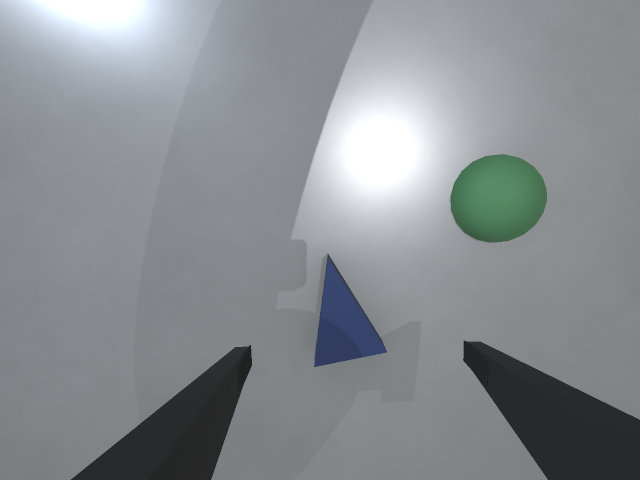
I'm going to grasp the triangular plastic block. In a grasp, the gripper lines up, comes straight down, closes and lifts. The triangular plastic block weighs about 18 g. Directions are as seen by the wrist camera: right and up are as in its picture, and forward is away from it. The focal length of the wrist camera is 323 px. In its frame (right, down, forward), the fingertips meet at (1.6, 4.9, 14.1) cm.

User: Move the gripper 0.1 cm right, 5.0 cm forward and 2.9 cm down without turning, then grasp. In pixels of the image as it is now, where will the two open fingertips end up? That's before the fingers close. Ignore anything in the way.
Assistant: (270, 373) and (426, 370)

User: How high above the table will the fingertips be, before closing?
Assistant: 0.8 cm

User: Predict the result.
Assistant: The fingers miss it, and close on air.

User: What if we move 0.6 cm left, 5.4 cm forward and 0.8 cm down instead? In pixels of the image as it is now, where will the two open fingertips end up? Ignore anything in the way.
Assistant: (261, 336) and (413, 332)

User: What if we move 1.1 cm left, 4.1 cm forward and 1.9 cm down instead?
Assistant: (248, 363) and (411, 359)

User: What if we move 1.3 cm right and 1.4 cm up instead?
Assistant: (280, 323) and (492, 318)

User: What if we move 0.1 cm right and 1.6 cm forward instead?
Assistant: (261, 343) and (451, 339)
